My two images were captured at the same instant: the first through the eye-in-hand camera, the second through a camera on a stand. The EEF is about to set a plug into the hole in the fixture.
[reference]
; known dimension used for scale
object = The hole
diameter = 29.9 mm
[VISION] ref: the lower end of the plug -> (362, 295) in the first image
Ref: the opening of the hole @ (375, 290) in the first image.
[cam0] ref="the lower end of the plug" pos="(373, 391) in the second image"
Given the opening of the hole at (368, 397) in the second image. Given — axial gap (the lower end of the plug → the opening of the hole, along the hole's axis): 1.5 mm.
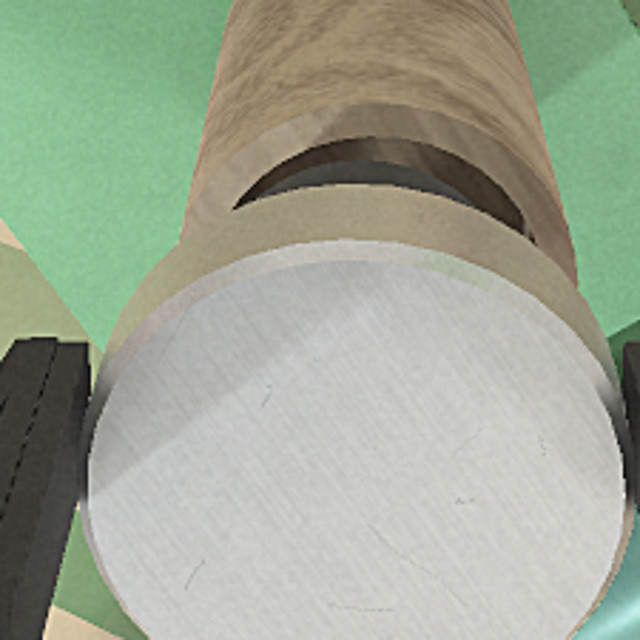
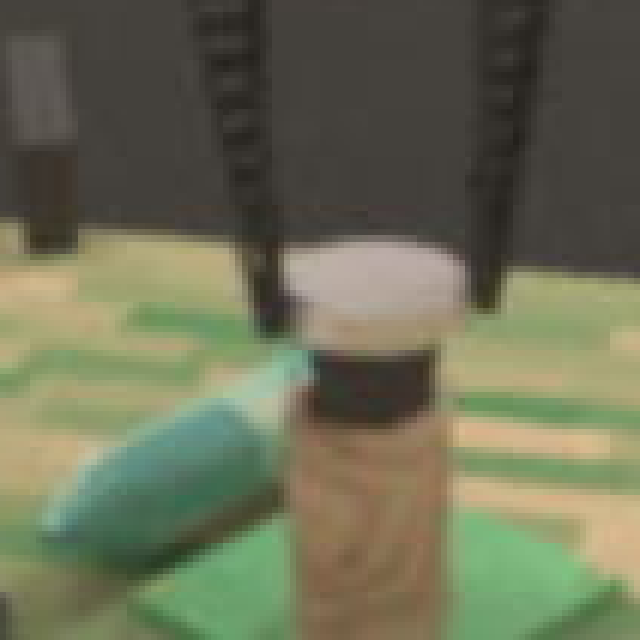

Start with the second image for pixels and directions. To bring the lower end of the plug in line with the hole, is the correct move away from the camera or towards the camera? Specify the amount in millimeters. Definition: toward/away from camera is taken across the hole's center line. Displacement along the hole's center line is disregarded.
away, 0.2 mm
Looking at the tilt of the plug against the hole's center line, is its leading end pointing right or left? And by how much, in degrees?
left, 1.1°
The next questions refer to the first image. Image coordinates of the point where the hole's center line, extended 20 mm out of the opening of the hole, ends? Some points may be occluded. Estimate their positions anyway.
(378, 427)
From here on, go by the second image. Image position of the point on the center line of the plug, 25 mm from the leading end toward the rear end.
(374, 283)
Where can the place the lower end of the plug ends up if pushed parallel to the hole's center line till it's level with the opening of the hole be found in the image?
(373, 397)
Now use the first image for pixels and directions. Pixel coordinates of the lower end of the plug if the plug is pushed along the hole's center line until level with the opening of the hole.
(362, 286)
